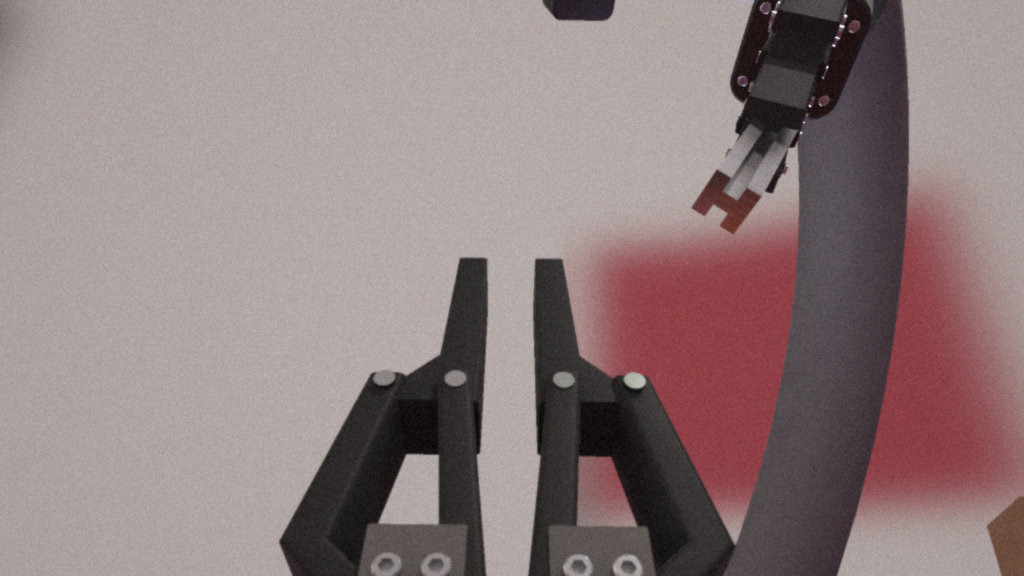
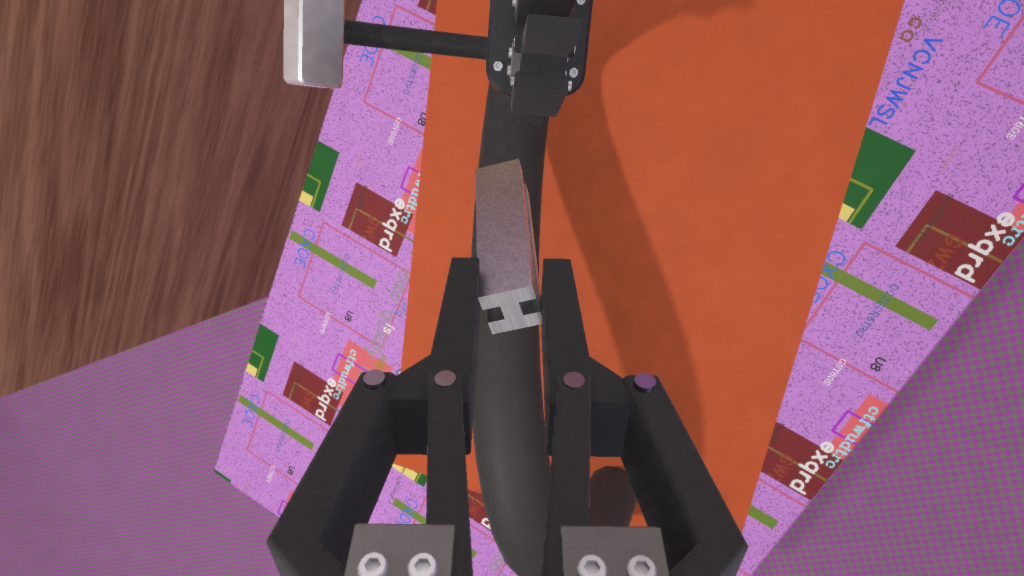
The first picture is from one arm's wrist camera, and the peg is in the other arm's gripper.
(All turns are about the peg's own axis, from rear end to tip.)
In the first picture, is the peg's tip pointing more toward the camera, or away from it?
Toward
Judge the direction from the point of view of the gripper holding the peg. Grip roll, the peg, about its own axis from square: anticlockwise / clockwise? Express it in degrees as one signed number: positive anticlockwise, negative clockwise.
14.6
